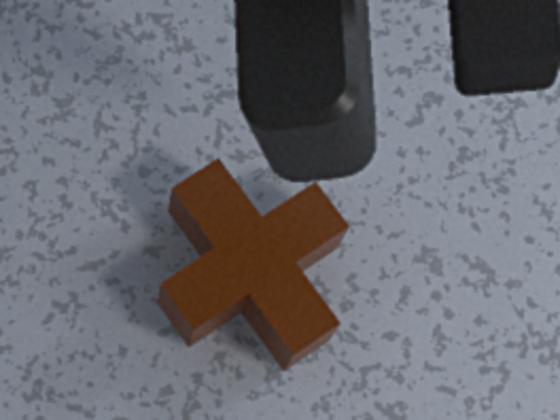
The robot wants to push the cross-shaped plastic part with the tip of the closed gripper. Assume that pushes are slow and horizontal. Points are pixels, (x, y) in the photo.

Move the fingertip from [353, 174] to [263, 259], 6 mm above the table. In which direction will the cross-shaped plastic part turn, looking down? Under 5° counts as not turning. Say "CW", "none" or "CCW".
none
